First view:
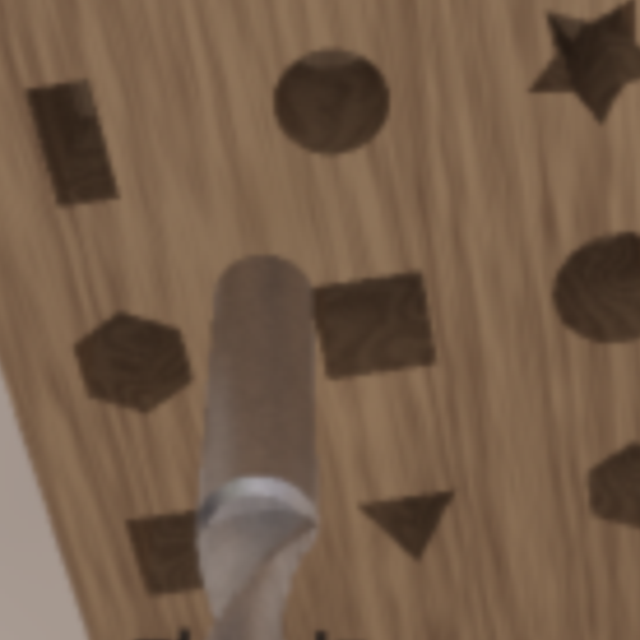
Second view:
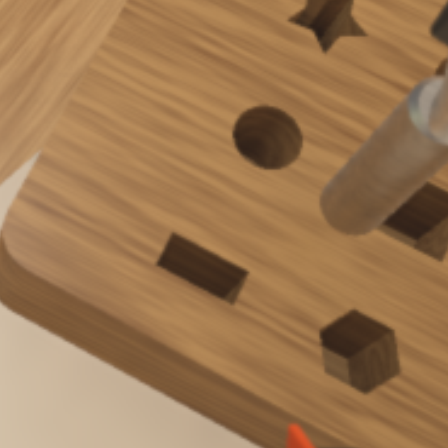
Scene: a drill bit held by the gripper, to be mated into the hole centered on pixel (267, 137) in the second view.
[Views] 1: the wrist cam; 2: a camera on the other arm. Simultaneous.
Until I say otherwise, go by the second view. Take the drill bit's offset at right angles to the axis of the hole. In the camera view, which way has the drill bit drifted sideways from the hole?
To the right
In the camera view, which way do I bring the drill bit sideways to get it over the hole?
To the left
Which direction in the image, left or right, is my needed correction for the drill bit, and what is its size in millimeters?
Left, 9 mm
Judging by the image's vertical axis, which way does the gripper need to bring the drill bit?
Up
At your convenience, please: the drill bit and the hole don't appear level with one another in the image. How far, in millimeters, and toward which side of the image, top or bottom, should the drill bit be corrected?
Toward the top, 17 mm
